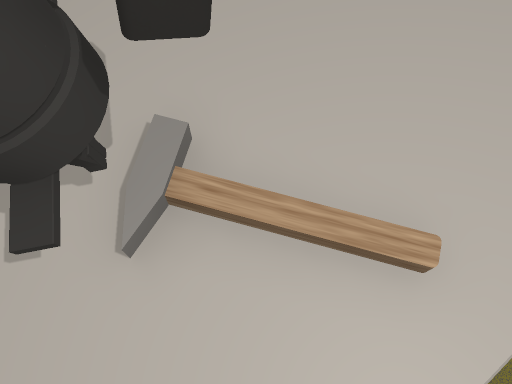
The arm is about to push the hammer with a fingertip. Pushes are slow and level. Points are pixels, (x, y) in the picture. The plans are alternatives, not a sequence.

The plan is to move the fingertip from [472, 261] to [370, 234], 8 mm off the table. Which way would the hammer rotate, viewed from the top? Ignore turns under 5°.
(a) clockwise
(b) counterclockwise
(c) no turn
c

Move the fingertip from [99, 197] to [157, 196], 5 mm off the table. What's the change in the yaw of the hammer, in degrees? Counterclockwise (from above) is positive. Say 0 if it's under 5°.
16

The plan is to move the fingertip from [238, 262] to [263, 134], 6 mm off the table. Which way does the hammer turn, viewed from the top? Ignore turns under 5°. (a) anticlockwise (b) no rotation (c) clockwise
a

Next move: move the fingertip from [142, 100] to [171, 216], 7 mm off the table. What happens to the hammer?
It slides along with almost no turn.
